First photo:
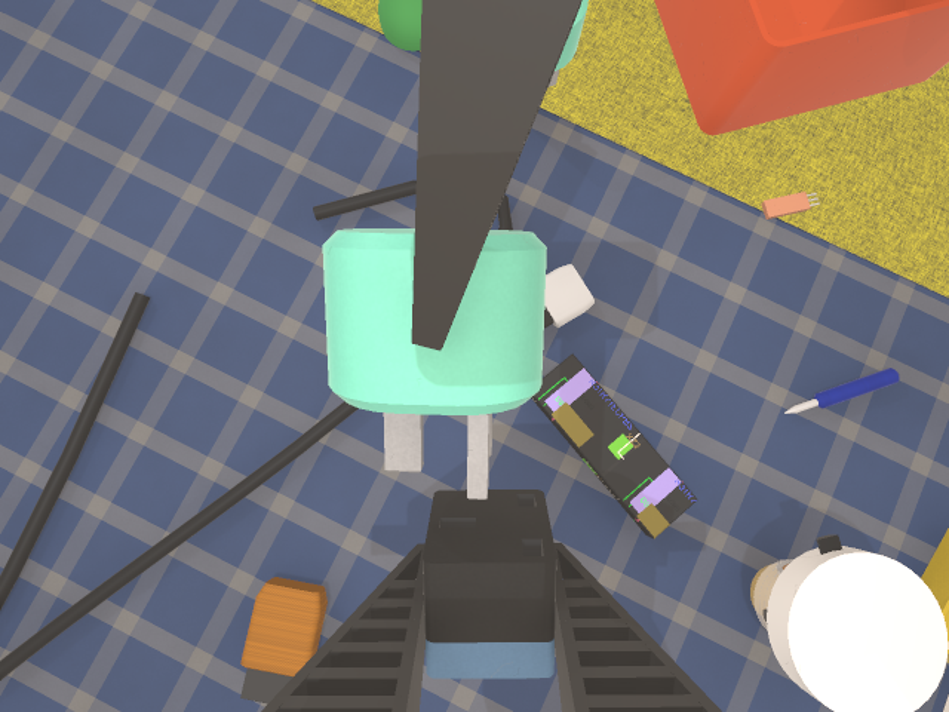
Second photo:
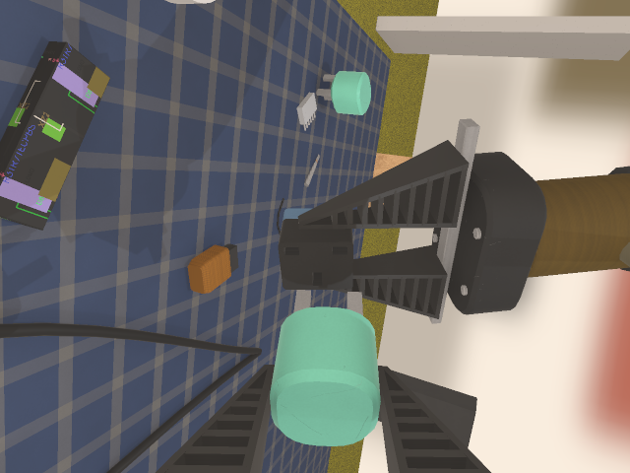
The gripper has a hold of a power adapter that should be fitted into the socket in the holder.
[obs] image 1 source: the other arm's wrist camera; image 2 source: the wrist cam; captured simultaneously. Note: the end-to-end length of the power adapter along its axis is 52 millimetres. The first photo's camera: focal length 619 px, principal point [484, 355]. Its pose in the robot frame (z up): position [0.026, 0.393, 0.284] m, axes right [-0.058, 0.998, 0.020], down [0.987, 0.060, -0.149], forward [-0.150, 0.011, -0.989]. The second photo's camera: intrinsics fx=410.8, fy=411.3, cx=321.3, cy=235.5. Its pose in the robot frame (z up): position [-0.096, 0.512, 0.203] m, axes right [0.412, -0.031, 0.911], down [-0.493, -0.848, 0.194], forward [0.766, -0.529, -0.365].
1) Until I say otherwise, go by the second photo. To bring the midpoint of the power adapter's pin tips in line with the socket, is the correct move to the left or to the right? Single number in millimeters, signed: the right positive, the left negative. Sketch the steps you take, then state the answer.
Tip at [328, 309], socket at [316, 267]
Gap along the axis ≈ 16.0 mm
Pushed straight in, it lands at [329, 284]
Its miss has a component of 13.2 px to the right
Scale that way ≈ 2.1 px/mm
Offset = 13.2 / 2.1 = 6.3 mm
Answer: -6.3
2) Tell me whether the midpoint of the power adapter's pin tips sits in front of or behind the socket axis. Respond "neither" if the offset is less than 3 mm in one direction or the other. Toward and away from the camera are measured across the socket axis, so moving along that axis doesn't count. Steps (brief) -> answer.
The second photo: tip at [328, 309], socket at [316, 267]
The first photo: tip at [438, 470], socket at [489, 522]
Let g be the gap along the axis, d the offset away from the second photo's camera, and s the offset to the right in the second photo
s ≈ 6.3 mm
In the second photo it looks 18.6 mm out along the axis: 0.65 g + 0.76 d - 0.02 s = 18.6
In the first photo it looks 11.2 mm out along the axis: 0.87 g + 0.03 d - 0.49 s = 11.2
Solving: g = 16.0 mm, d = 10.9 mm
Answer: Behind
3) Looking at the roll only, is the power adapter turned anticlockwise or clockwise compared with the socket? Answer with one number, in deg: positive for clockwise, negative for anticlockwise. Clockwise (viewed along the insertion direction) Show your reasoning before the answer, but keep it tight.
Across its tip, its midline runs from [297, 307] to [360, 310]
Matched to the socket, that would run from [297, 308] to [360, 309]
So it's rolled about 2° clockwise
Answer: +2
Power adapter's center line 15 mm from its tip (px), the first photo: [437, 405]
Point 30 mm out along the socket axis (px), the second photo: [313, 314]
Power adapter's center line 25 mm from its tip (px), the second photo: [326, 353]
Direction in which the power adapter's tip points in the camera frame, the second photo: [0.04, -0.57, 0.82]
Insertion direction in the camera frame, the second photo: [0.03, -0.59, 0.81]
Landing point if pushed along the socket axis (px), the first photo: [439, 535]
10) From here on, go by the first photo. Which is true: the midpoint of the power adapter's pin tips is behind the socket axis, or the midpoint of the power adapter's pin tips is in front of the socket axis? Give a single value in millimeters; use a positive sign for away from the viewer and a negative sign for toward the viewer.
-5.1
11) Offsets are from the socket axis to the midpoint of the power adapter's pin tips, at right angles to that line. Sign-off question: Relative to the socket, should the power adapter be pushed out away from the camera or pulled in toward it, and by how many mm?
Out away from the camera, 5.1 mm
